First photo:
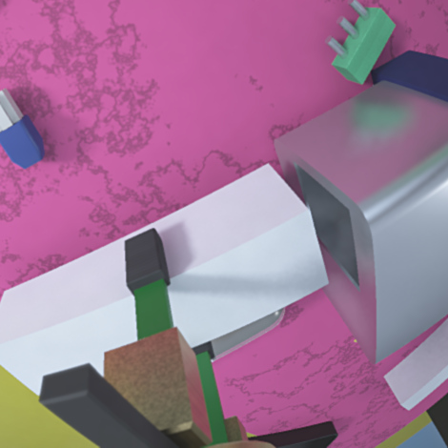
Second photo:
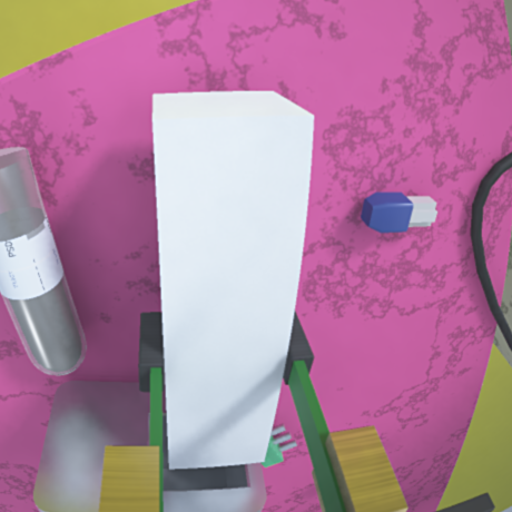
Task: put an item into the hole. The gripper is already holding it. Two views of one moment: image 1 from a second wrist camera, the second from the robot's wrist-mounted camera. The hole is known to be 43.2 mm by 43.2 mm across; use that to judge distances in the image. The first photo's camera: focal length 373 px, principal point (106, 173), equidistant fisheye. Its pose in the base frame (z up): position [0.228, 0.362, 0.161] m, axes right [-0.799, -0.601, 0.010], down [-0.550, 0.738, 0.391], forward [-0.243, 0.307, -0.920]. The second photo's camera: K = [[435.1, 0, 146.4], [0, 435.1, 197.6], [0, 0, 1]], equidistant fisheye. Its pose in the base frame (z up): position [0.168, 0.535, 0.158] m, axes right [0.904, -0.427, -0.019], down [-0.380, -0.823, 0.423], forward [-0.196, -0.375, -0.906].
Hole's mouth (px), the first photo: (328, 225)
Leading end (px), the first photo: (299, 221)
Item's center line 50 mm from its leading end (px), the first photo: (192, 275)
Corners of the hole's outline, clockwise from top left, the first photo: (294, 163), (348, 210), (358, 289), (314, 235)
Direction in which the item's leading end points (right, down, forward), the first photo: [0.86, -0.46, -0.23]
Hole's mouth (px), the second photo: (196, 449)
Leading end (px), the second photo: (212, 430)
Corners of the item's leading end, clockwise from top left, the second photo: (167, 400), (249, 395), (264, 461), (169, 469)
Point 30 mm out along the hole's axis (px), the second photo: (200, 412)
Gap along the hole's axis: 11.2 mm
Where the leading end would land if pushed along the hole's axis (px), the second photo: (210, 443)
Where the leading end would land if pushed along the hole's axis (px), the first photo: (321, 209)
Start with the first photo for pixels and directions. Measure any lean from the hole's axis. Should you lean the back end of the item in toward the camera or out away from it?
toward
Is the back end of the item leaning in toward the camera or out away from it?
away
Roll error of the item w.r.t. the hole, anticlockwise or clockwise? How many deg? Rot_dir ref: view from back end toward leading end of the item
0°
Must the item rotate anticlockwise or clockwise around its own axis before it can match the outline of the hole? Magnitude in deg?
0°
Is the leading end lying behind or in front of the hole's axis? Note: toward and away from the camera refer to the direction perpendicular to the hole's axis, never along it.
In front
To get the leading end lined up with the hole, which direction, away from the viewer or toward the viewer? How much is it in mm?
Away, 2.3 mm
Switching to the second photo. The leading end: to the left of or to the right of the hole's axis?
Right
